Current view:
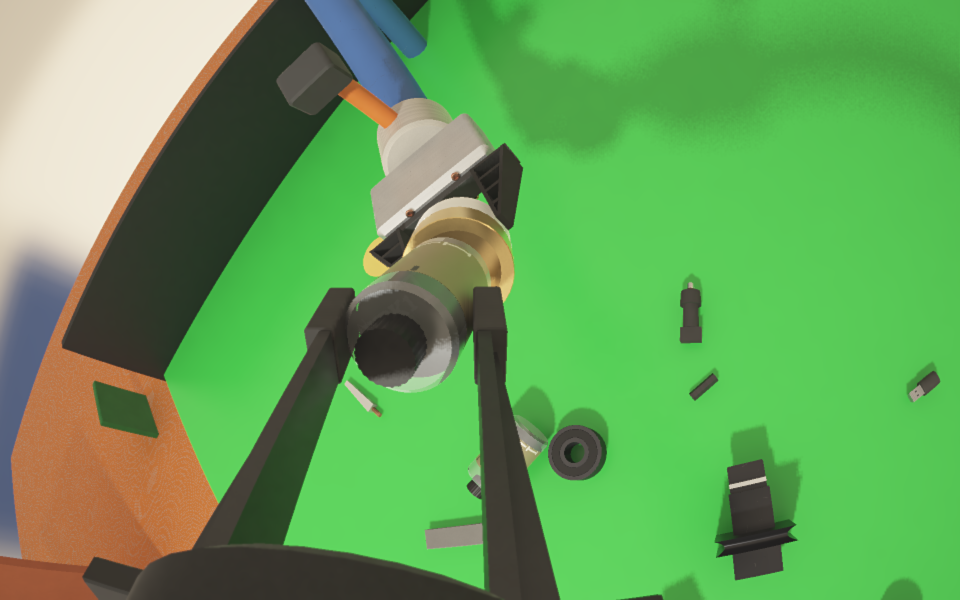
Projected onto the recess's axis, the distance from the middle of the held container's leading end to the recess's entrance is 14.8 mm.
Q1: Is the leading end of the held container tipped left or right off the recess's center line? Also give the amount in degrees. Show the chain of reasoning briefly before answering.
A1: Leading end at [446, 280]
50 mm back along its center line: [410, 325]
If it were straight, that would be at [435, 336]
The difference has a component of 26.6 px left
At about 2.99 px/mm, that's 26.6 / 2.99 = 8.9 mm
Its back end leans asin(8.9 / 50) = 10° that way, so its leading end points right
=> Right, 10°
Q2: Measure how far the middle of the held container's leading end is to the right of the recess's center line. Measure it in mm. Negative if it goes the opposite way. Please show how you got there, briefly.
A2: Leading end at [446, 280], recess at [457, 272]
Gap along the axis ≈ 14.8 mm
Pushed straight in, it lands at [449, 268]
Its miss has a component of 8.8 px left
Scale that way ≈ 2.21 px/mm
Offset = 8.8 / 2.21 = 4.0 mm
=> -4.0
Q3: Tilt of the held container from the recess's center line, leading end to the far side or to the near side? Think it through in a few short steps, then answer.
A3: Leading end at [446, 280]
50 mm back along its center line: [410, 325]
If it were straight, that would be at [435, 336]
The difference has a component of 4.6 px to the near side
At about 2.64 px/mm, that's 4.6 / 2.64 = 1.7 mm
Its back end leans asin(1.7 / 50) = 2° that way, so its leading end points to the far side
=> Far side
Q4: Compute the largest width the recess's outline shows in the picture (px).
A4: 87 px
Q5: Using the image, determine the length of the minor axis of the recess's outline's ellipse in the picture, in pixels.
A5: 81 px
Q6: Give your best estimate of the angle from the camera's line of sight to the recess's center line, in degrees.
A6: 21°
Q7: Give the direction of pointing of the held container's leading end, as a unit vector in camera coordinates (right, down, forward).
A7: [0.20, -0.33, 0.92]
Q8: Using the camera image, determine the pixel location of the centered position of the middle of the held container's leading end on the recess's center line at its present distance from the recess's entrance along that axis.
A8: [455, 285]
